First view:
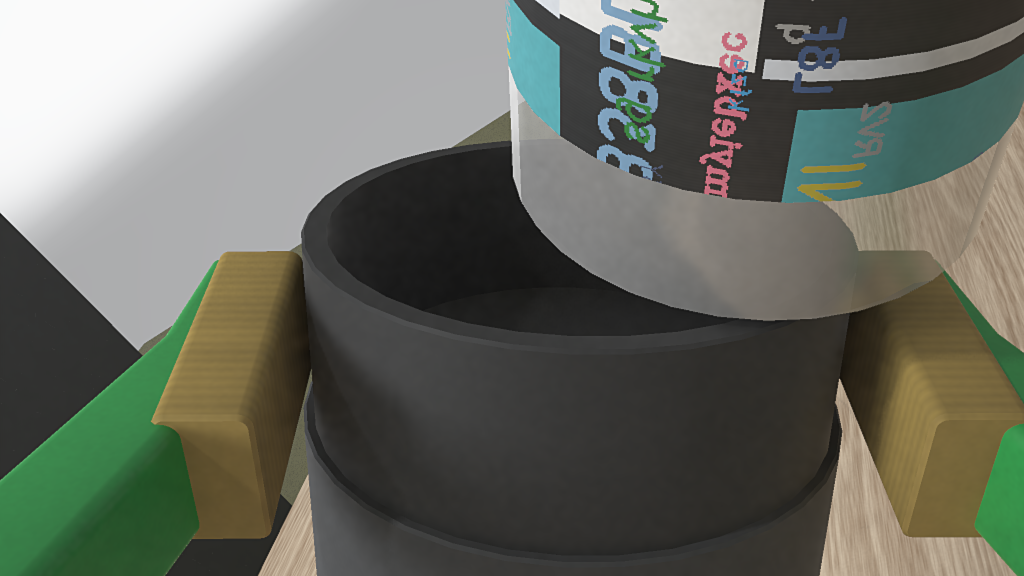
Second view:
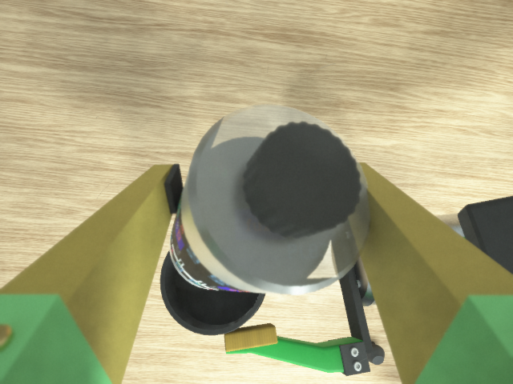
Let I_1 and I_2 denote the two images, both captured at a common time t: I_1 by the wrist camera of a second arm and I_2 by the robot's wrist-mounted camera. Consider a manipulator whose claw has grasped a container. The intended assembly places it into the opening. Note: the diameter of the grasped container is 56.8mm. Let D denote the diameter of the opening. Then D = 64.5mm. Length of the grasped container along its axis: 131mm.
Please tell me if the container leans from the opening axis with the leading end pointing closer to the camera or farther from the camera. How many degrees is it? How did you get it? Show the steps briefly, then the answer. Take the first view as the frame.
If it were straight, the container would be seen about 72° from end-on
It's seen about 53° from end-on
Its back end leans 72 - 53 = 19° closer to the camera, so its leading end points farther from the camera
Answer: farther, 19°
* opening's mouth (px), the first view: (576,220)
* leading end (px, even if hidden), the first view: (741,167)
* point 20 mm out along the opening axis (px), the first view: (582,68)
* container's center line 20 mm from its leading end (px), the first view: (761,24)
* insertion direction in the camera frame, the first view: [-0.01, 0.90, 0.43]
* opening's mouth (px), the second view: (213,276)
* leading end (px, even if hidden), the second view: (214,243)
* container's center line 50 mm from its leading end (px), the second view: (232,230)
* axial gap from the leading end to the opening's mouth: 8.7 mm
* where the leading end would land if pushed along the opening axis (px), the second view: (215,245)
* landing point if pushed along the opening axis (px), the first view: (734,232)
